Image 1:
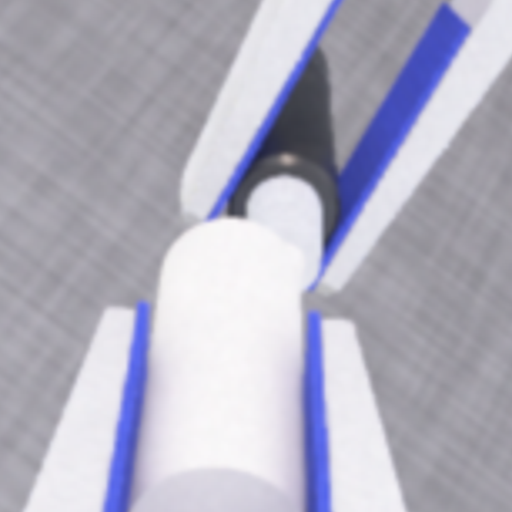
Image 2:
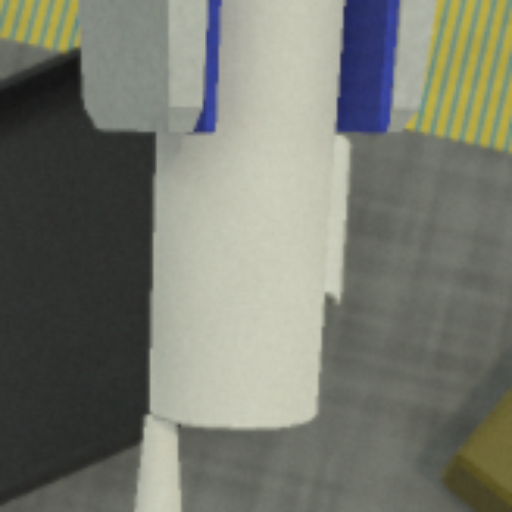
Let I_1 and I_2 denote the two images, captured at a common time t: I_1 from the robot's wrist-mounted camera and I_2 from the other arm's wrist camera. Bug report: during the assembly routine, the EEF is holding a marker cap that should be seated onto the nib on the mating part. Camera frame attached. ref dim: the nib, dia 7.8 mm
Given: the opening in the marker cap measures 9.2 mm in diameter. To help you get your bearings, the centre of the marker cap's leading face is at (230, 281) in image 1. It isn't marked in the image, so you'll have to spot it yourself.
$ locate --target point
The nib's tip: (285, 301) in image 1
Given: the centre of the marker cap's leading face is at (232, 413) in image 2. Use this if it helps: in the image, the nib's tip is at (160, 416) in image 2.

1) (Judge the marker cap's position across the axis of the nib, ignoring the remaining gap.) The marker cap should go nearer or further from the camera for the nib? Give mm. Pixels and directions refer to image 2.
Nearer, 0.9 mm.
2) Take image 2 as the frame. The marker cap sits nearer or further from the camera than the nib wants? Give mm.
Further, 0.9 mm.
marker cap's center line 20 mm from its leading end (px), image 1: (224, 384)
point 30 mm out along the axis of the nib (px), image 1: (288, 470)
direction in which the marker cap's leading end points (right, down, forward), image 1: [0.07, -0.46, 0.89]
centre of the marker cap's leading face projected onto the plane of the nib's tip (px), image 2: (232, 415)
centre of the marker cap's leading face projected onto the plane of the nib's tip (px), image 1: (230, 281)
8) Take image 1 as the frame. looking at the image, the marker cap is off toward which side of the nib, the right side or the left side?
the left side
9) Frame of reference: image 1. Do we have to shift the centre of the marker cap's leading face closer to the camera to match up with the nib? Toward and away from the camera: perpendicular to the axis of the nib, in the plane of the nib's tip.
no
